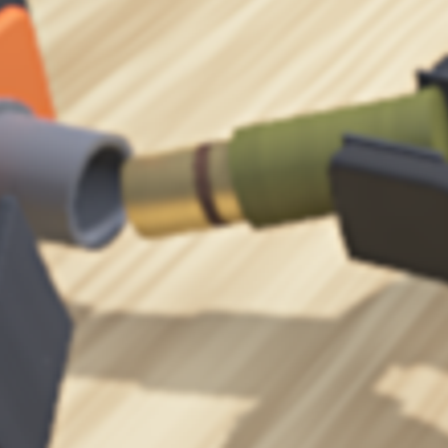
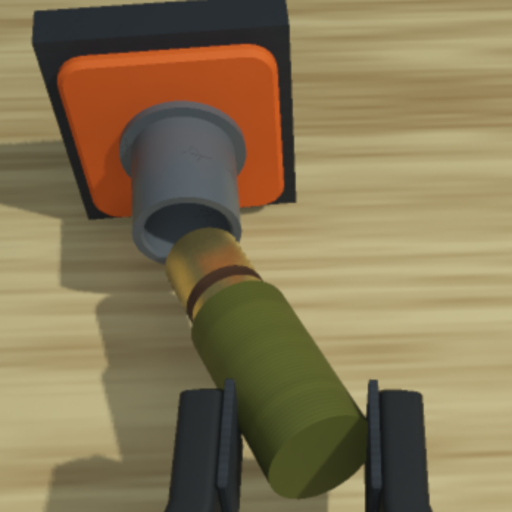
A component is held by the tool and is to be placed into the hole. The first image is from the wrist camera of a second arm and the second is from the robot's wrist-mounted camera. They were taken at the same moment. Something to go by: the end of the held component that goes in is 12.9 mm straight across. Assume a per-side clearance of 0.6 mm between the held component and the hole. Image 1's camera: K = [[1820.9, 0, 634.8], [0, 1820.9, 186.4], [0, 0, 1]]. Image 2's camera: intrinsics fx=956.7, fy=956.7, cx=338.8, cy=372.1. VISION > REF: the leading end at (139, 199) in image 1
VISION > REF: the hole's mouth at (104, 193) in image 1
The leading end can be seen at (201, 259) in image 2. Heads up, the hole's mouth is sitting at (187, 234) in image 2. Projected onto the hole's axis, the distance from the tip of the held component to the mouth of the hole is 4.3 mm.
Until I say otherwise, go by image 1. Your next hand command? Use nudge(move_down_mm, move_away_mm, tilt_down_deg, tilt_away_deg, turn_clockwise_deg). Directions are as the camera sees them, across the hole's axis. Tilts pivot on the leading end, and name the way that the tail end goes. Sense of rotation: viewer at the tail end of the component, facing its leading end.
nudge(0.1, -2.5, 21, -7, 0)
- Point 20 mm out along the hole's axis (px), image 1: (226, 217)
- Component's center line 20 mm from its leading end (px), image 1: (269, 174)
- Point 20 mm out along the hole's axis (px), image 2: (192, 334)
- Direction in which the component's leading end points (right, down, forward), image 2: [-0.44, -0.65, 0.62]
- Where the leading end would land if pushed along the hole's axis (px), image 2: (200, 238)
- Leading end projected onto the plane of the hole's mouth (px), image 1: (114, 194)
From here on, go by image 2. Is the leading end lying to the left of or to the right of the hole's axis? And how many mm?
2.1 mm right
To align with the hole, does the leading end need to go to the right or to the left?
Left
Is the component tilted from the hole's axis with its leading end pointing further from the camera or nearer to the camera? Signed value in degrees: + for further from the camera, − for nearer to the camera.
14
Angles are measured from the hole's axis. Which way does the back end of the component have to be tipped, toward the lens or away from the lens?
Away from the lens
